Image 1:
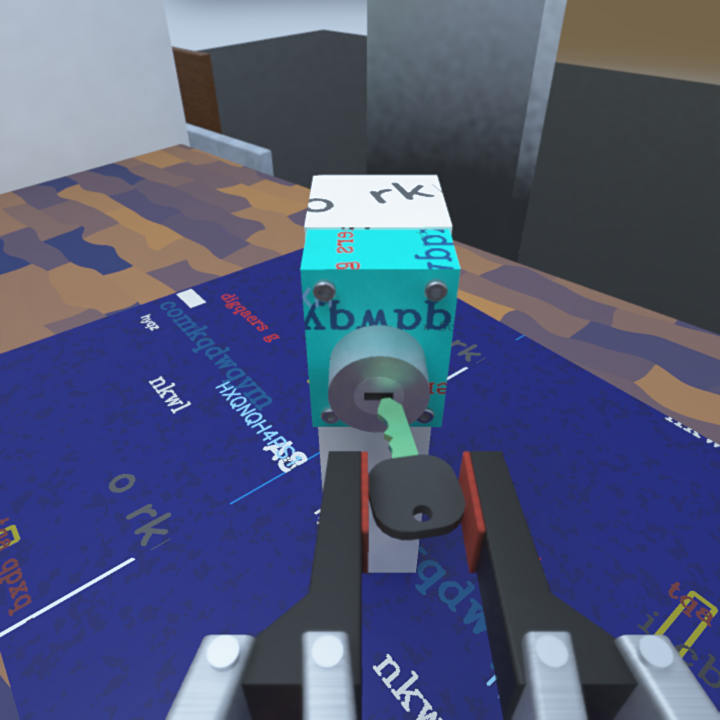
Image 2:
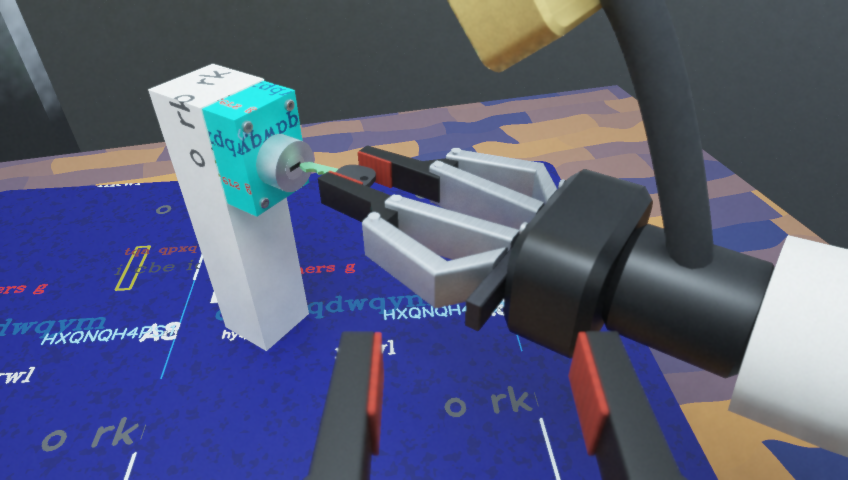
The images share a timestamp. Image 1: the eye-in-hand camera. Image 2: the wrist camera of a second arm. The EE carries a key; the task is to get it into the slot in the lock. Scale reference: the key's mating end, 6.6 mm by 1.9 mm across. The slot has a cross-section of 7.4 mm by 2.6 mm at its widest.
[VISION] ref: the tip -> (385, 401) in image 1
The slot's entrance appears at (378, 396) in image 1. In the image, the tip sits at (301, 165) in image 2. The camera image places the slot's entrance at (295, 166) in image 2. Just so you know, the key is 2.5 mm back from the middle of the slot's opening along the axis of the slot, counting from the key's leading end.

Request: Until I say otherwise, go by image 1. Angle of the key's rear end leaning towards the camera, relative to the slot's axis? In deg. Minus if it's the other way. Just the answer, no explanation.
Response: -1
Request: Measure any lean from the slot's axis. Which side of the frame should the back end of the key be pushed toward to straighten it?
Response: Left
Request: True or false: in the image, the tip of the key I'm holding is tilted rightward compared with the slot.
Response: False
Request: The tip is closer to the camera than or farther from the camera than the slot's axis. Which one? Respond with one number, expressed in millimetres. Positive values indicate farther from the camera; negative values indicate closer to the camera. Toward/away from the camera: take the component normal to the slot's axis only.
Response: 0
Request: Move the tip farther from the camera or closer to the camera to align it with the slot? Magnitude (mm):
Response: 0 mm
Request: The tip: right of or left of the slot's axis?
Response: right
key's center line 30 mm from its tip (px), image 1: (416, 499)
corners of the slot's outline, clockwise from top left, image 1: (364, 392), (393, 392), (393, 400), (364, 400)
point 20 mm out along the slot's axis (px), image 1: (381, 456)
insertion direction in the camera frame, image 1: [0.00, -0.62, 0.79]
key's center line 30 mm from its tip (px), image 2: (355, 178)
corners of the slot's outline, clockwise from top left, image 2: (289, 167), (300, 161), (300, 165), (290, 172)
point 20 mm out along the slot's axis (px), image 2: (326, 178)
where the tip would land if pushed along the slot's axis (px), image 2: (297, 164)
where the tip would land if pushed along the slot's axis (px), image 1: (385, 394)
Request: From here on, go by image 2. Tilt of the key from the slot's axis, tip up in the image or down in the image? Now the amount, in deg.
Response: down, 6°
